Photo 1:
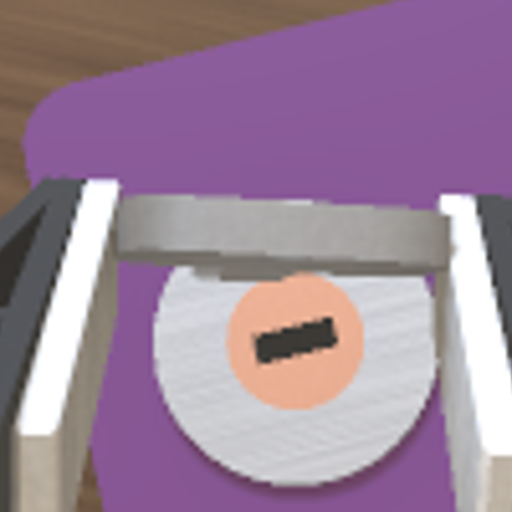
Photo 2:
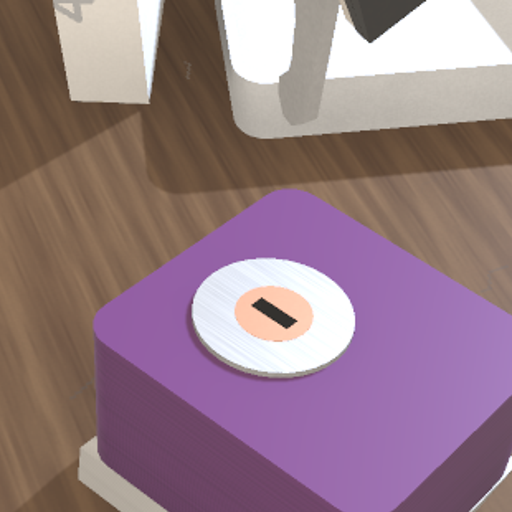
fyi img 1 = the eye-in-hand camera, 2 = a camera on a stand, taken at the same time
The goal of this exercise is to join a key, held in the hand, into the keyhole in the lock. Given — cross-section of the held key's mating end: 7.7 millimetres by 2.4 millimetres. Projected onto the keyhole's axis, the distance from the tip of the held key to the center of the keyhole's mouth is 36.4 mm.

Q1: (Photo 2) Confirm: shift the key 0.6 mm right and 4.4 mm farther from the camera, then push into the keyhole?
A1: No. That move goes the wrong way. Tilt the key's tail end 2° left and 11° farther from the camera, pivoting on its tip. Turn it 16° counterclockwise, as seen from its tail end. Move the key 0.6 mm right and 4.4 mm closer to the camera. Then slide it straight in.
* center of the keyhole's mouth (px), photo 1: (295, 340)
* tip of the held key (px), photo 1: (228, 266)
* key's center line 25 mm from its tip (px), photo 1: (257, 250)
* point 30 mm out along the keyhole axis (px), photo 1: (276, 303)
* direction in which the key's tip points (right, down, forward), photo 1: [-0.08, 0.09, 0.99]
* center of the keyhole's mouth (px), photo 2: (274, 313)
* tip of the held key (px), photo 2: (294, 118)
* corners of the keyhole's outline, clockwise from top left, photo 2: (250, 305), (261, 297), (297, 321), (286, 329)
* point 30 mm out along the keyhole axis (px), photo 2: (291, 170)
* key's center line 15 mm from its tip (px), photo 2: (307, 41)
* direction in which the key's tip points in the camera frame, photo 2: [-0.14, 0.45, 0.88]
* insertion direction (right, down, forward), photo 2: [-0.11, 0.61, 0.78]
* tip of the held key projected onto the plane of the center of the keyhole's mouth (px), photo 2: (272, 295)
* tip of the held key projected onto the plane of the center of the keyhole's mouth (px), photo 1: (258, 317)
